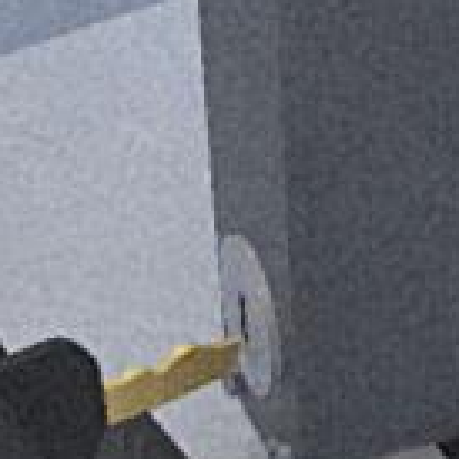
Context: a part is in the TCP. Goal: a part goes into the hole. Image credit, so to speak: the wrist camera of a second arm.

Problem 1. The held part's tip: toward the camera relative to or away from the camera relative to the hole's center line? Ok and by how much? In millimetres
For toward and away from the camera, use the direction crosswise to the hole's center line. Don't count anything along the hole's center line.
away, 3 mm
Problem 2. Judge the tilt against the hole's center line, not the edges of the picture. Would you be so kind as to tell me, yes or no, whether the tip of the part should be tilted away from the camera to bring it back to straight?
No
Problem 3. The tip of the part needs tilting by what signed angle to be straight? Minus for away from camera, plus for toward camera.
+15°
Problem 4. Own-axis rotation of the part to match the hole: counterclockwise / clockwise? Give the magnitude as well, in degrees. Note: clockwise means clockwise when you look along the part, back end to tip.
Unclear from this view: somewhere between 22° clockwise and 8° counterclockwise. I'd look again from closer, or from another side.
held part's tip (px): (235, 345)
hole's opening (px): (243, 317)
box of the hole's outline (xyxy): [239, 288, 248, 345]
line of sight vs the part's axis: 63°
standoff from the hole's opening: 1 mm
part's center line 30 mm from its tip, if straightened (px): (33, 392)
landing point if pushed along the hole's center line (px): (245, 343)
